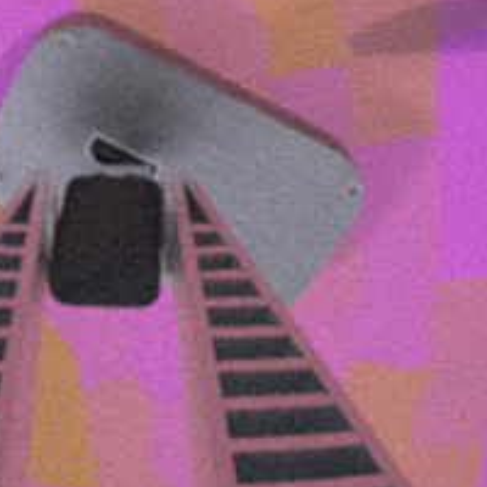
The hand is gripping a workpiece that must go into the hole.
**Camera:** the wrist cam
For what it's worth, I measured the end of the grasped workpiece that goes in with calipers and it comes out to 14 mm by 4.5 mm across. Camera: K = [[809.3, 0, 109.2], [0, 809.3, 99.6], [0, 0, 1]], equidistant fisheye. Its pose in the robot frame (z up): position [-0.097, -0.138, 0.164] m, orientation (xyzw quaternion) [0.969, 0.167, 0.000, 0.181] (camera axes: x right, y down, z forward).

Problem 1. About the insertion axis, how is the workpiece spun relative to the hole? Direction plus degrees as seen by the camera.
CCW 27°
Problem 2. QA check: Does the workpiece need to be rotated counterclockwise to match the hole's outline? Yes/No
No
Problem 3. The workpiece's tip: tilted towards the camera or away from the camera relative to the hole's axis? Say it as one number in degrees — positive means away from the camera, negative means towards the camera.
-3
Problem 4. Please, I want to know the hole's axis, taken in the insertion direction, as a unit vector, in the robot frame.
[0.00, 0.00, -1.00]
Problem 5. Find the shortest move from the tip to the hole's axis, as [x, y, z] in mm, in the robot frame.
[0.7, 0.8, 0.0]
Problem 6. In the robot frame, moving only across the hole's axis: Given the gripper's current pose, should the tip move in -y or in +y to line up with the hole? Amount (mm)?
+y, 0.8 mm
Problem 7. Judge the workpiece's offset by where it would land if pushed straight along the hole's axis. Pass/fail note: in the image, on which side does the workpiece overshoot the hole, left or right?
Left
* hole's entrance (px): [121, 161]
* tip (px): [115, 174]
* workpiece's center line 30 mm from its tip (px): [106, 258]
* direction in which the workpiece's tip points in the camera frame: [0.06, -0.40, 0.92]
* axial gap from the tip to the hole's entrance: 5.0 mm
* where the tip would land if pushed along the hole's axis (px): [117, 164]
